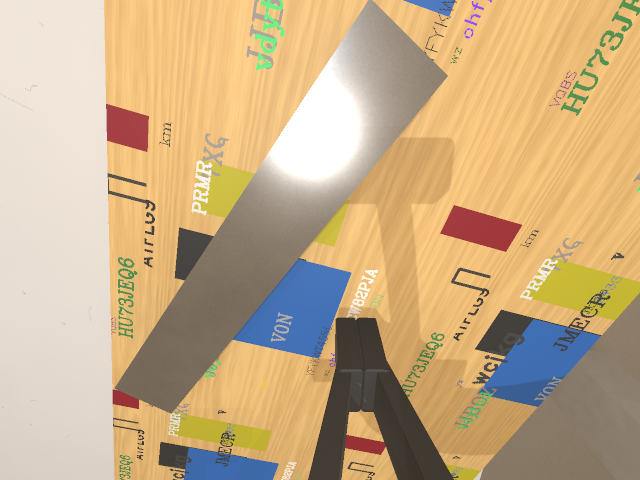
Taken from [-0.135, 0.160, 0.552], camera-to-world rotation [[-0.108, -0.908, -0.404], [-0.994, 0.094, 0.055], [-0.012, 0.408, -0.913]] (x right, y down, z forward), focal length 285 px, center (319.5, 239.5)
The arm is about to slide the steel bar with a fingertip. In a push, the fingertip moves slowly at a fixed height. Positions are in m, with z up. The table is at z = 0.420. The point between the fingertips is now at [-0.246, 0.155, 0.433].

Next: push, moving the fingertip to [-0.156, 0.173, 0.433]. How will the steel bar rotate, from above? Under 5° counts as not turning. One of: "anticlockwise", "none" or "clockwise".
anticlockwise

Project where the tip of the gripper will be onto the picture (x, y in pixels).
[296, 170]

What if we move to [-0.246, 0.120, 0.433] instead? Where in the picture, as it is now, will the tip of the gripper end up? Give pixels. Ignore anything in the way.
[419, 331]
